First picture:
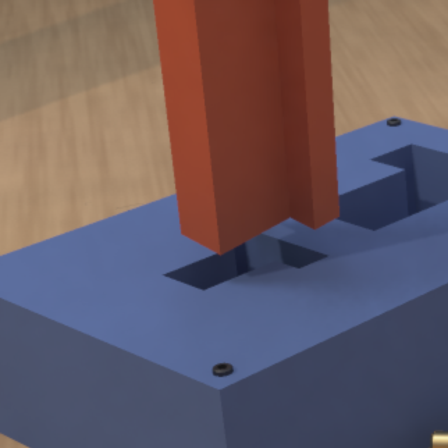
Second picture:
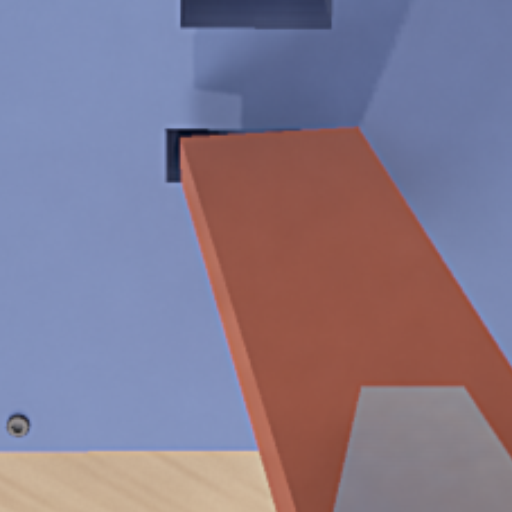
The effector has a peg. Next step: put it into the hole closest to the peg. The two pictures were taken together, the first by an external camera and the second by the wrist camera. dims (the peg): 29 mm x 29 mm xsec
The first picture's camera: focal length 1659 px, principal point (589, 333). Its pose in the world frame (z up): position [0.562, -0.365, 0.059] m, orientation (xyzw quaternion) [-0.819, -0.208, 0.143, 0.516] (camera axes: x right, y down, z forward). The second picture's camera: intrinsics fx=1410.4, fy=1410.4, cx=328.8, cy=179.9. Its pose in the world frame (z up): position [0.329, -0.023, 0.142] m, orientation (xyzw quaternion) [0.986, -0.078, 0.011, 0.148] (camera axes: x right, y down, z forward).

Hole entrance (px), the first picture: (235, 261)
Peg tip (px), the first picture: (249, 218)
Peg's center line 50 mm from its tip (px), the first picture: (230, 17)
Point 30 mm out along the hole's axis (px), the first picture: (220, 137)
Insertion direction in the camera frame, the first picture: [0.02, 0.90, 0.43]
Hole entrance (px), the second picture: (256, 215)
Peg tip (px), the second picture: (270, 214)
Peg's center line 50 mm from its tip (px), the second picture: (334, 367)
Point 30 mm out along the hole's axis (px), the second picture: (255, 277)
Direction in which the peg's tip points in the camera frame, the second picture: [-0.21, -0.39, 0.90]
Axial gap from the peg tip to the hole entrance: 10.0 mm
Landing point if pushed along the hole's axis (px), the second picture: (270, 196)
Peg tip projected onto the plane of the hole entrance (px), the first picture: (253, 259)
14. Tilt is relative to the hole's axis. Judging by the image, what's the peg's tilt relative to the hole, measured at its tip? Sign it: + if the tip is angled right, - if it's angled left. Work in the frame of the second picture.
-9°
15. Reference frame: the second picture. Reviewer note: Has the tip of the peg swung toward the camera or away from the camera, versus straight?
The tip has swung 6° toward the camera.
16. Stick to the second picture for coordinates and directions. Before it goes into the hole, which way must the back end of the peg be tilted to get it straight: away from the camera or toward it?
The back end must be tilted 6° toward the camera.
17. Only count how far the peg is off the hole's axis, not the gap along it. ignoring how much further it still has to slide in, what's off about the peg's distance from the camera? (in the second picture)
it's too close
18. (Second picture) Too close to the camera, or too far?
Too close.
